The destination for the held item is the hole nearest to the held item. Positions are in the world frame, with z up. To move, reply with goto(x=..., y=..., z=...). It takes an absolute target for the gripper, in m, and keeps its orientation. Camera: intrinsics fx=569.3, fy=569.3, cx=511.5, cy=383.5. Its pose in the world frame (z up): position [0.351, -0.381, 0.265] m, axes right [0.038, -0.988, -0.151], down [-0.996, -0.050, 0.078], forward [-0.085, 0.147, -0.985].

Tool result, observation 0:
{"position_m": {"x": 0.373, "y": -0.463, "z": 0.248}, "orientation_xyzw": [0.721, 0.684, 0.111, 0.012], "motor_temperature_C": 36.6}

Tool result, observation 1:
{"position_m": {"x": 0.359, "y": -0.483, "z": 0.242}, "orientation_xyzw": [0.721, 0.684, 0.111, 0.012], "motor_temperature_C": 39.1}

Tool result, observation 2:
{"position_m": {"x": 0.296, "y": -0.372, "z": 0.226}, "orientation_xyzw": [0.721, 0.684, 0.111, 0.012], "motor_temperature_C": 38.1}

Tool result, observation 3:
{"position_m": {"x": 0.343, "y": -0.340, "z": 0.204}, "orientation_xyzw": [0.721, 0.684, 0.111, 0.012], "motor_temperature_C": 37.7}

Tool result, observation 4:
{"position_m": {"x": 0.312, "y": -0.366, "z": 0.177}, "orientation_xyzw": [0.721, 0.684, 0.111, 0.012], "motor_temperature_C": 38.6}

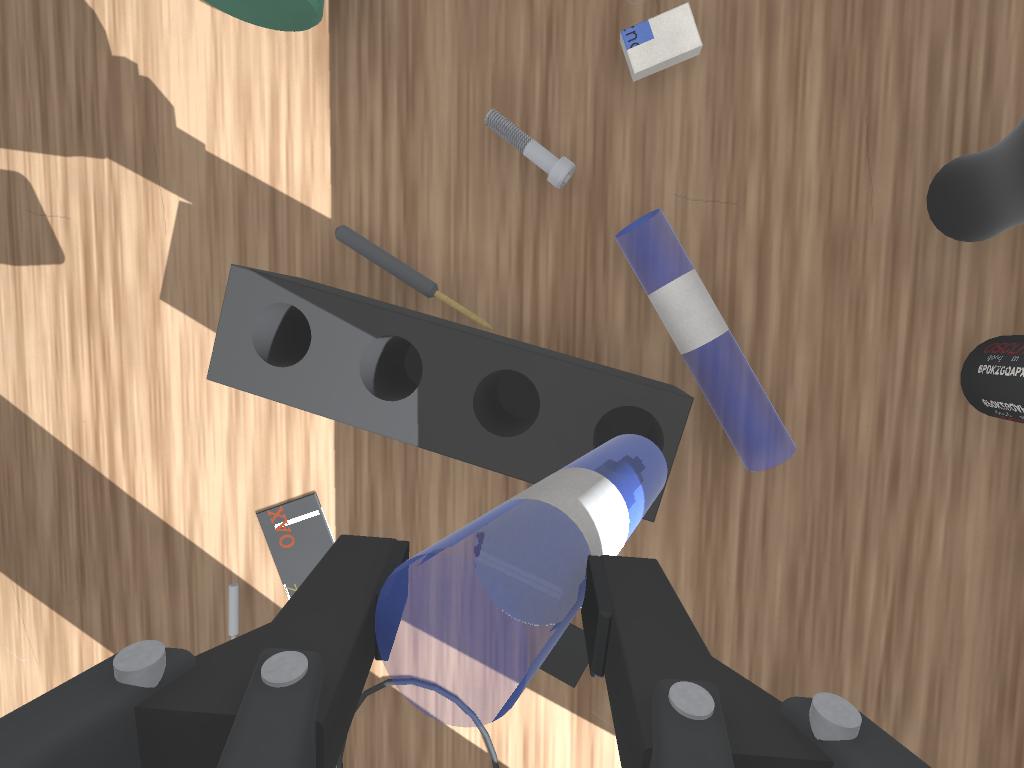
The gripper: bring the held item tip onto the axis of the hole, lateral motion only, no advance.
goto(x=0.315, y=-0.366, z=0.177)
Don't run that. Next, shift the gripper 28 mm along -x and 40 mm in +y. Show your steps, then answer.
Now at {"x": 0.312, "y": -0.366, "z": 0.177}
Move by {"x": -0.028, "y": 0.040, "z": 0.000}
x: 0.312 - 0.028 = 0.284
y: -0.366 + 0.040 = -0.326
z: 0.177 + 0.000 = 0.177
So: goto(x=0.284, y=-0.326, z=0.177)
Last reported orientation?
[0.721, 0.684, 0.111, 0.012]
